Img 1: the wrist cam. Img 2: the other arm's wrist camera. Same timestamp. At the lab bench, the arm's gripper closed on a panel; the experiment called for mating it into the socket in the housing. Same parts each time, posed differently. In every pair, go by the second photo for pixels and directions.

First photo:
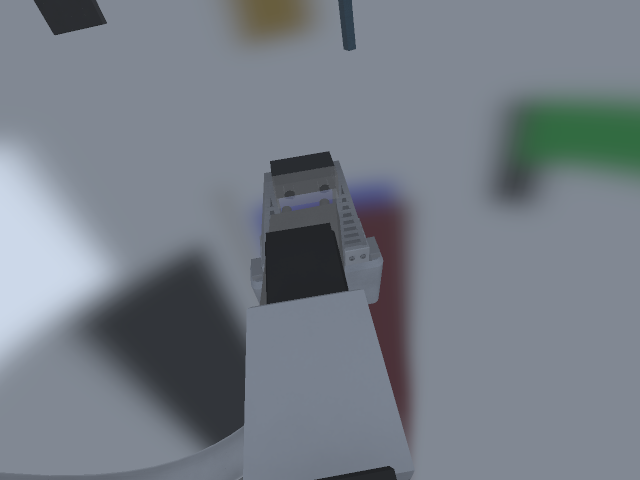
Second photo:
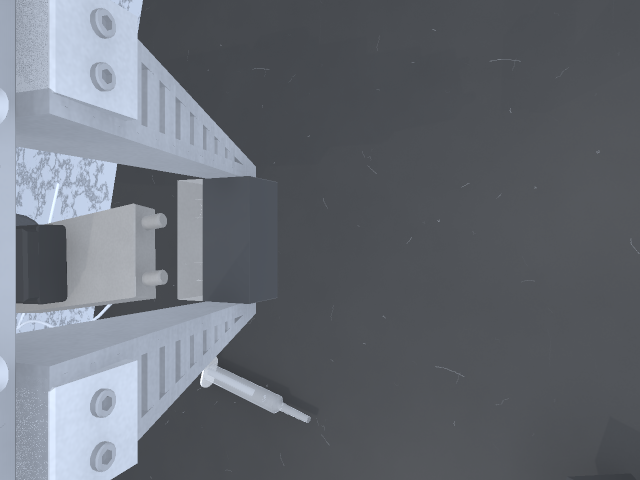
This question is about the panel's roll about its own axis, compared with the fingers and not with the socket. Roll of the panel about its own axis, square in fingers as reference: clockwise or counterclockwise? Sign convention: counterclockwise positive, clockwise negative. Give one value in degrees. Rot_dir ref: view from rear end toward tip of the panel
8
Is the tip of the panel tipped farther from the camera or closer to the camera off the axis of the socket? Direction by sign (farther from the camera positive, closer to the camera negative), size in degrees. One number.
0
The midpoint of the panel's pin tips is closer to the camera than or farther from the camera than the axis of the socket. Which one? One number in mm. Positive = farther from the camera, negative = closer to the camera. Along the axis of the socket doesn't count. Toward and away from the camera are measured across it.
5.3
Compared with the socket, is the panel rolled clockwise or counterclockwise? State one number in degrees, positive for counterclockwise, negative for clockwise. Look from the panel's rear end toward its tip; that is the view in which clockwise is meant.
8
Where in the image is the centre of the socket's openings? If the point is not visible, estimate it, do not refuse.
[194, 239]
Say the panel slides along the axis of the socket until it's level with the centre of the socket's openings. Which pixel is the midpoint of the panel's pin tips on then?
[205, 248]
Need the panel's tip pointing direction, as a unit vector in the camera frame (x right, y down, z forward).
[0.90, -0.15, -0.40]

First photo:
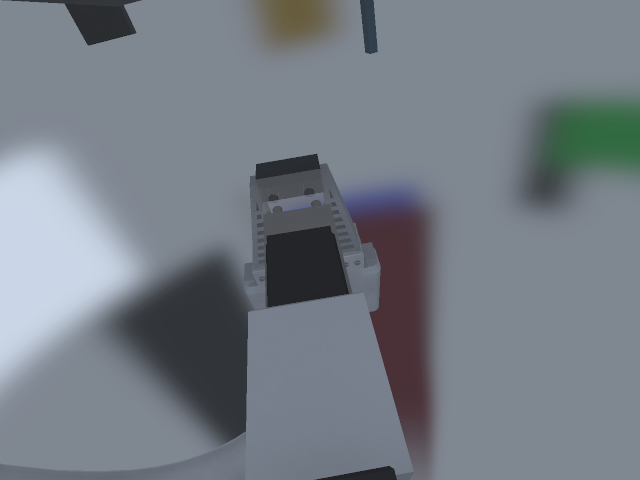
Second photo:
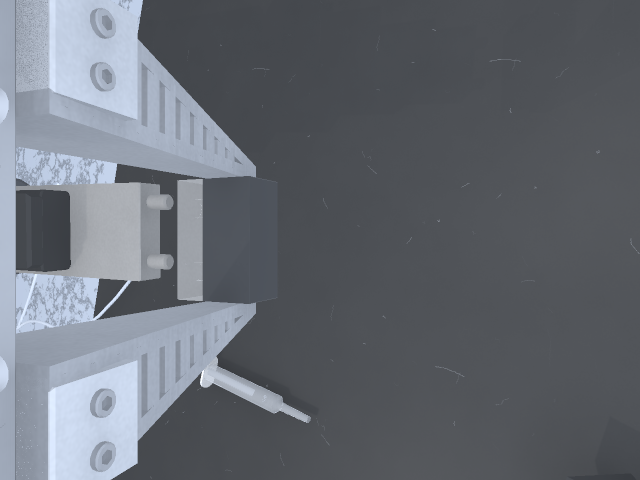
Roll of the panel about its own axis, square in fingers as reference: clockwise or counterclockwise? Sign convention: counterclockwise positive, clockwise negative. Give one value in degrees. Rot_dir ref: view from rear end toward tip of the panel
0
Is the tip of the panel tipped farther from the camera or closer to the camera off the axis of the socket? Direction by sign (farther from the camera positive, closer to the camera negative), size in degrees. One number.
1
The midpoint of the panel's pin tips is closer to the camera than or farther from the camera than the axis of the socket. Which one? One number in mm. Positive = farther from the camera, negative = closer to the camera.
2.2
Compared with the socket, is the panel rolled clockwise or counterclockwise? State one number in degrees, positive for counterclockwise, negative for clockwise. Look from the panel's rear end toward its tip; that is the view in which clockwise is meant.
-2
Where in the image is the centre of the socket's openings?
[194, 239]
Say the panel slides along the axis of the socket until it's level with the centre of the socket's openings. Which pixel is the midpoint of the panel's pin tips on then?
[199, 231]
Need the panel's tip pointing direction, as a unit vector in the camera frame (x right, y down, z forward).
[0.92, 0.02, -0.39]

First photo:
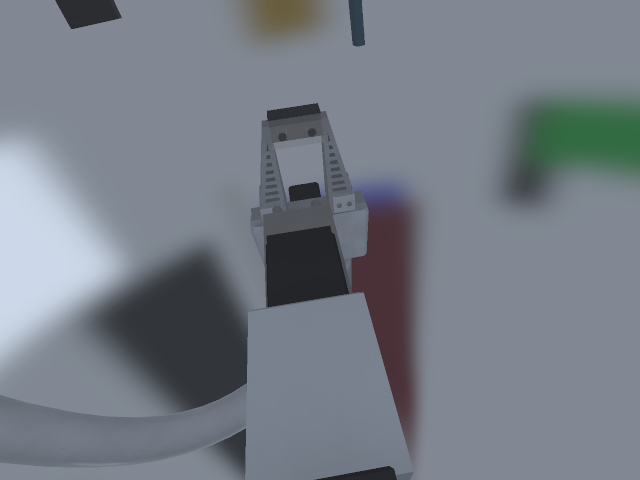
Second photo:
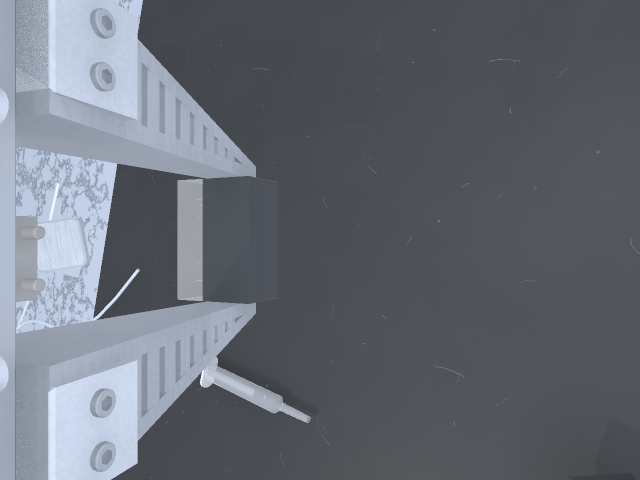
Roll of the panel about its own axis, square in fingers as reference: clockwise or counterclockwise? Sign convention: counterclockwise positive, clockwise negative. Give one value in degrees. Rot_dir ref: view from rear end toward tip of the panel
0
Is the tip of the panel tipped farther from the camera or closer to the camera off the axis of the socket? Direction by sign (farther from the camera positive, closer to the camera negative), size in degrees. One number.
0
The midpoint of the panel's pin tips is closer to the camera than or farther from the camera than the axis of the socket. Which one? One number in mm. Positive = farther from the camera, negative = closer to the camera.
-0.2
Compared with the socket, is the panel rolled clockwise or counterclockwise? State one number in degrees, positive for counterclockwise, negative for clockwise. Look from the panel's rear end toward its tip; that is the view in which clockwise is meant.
0
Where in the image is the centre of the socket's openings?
[194, 239]
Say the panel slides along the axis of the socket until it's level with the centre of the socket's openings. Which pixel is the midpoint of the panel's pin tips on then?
[194, 262]
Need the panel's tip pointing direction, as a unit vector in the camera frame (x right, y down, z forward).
[0.91, 0.00, -0.41]

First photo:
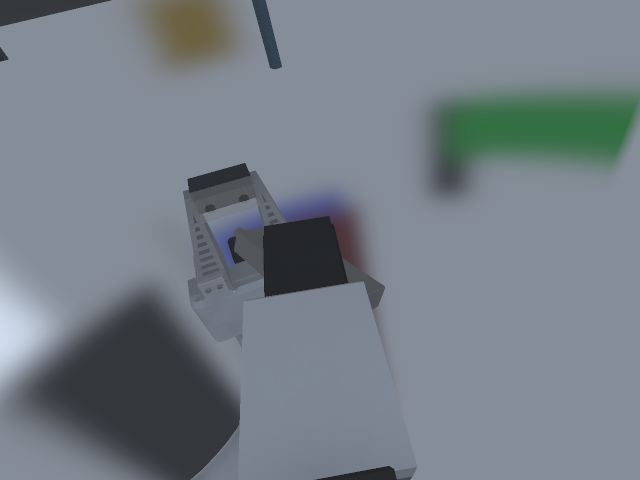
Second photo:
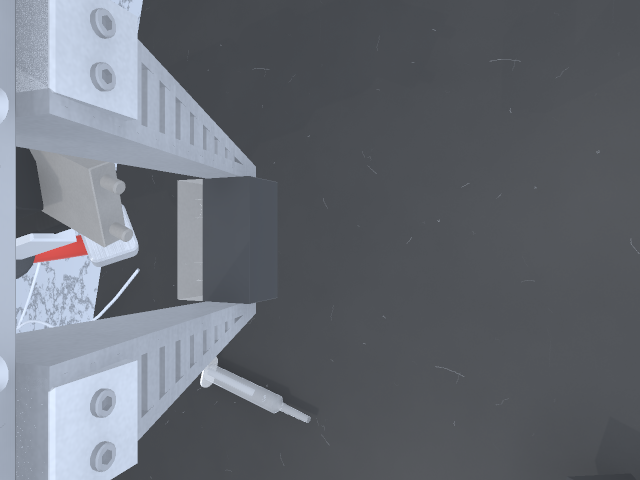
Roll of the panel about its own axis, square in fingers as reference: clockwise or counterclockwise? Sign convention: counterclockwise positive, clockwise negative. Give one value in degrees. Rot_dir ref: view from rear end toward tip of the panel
-30
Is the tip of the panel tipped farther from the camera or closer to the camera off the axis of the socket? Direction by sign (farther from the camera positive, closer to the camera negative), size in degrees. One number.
-3
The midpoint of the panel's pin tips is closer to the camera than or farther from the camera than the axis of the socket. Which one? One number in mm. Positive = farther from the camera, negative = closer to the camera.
4.3
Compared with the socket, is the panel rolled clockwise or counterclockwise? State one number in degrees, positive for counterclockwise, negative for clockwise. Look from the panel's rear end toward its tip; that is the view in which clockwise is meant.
-29
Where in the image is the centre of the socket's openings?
[194, 239]
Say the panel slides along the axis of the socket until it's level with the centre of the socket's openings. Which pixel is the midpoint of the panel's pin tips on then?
[203, 210]
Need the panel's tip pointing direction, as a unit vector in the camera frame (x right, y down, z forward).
[0.83, 0.37, -0.41]
